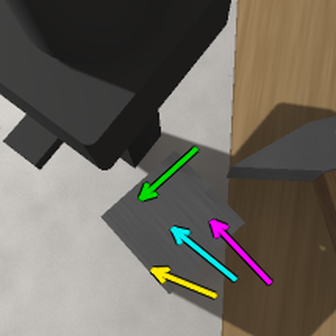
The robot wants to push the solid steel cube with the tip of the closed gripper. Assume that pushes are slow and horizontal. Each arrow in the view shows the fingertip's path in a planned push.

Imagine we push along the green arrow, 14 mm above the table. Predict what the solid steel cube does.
It slides, and turns counterclockwise by about 45° (seen from above).
